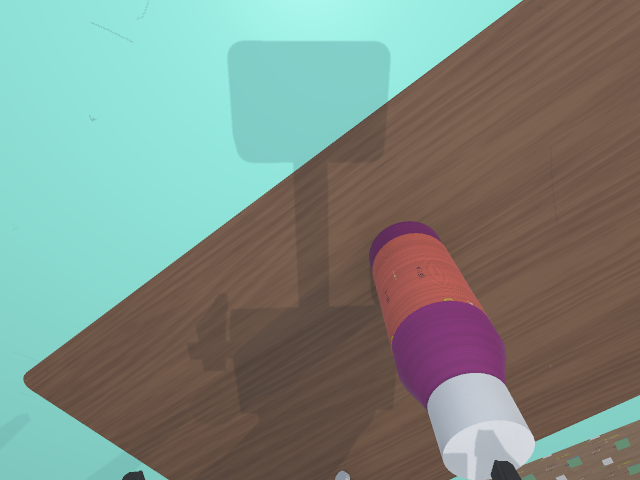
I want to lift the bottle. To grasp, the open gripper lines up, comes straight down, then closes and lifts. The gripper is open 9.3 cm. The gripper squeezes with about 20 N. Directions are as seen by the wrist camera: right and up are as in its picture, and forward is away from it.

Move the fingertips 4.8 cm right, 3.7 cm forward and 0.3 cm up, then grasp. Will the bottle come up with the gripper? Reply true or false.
true
